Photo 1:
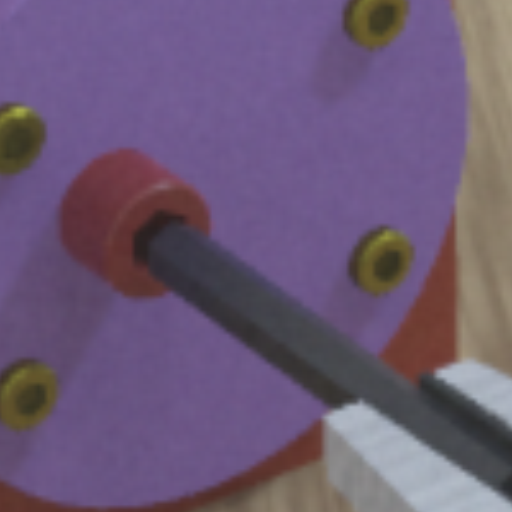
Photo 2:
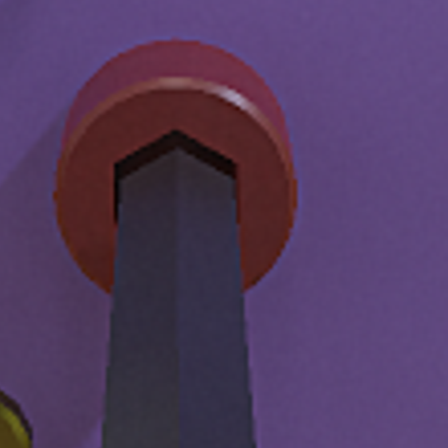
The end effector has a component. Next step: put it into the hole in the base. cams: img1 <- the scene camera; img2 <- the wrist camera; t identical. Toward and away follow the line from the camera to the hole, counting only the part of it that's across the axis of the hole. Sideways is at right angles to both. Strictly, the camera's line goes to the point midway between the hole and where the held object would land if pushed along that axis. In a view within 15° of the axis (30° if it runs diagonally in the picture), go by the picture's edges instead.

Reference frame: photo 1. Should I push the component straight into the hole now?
Yes. It's lined up and straight, so push it straight in.
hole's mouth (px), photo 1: (160, 242)
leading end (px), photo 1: (170, 249)
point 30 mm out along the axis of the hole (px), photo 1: (343, 373)
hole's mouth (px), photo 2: (175, 198)
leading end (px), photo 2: (177, 208)
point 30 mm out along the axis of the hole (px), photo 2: (175, 439)
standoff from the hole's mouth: 1.6 mm
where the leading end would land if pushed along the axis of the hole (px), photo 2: (177, 198)
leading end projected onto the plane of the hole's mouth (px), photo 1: (161, 242)

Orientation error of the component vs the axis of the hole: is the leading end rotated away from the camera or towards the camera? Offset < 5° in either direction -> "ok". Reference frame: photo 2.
ok

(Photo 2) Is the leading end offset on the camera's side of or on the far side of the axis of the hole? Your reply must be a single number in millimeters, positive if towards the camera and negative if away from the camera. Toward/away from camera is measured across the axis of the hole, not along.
0.0

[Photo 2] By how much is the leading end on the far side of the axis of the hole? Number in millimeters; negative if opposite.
0.0
